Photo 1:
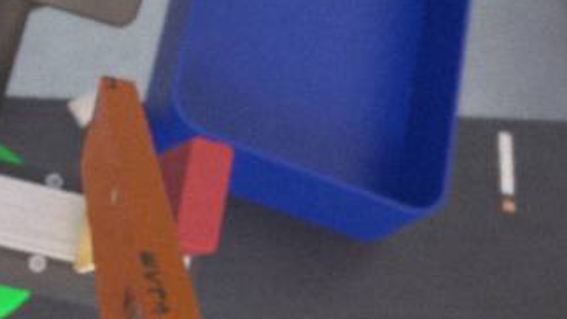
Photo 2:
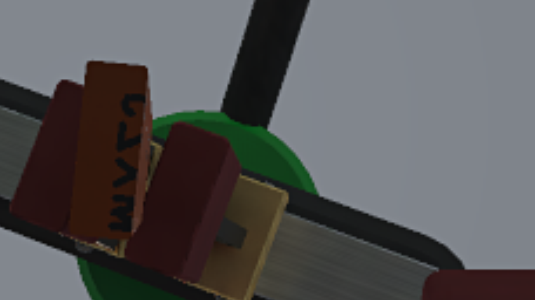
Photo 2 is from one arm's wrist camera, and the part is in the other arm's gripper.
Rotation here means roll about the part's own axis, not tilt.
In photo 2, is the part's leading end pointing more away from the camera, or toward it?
Toward
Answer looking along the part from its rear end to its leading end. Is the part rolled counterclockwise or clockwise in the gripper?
Clockwise
